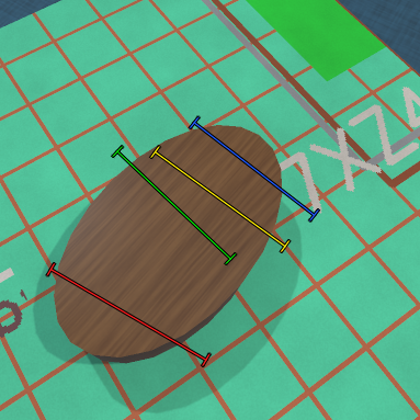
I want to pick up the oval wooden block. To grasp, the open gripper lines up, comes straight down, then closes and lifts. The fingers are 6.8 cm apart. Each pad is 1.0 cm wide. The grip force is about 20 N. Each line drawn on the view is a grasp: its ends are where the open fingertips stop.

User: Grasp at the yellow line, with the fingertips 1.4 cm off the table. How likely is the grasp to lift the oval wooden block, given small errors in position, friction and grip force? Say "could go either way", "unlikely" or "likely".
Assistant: likely
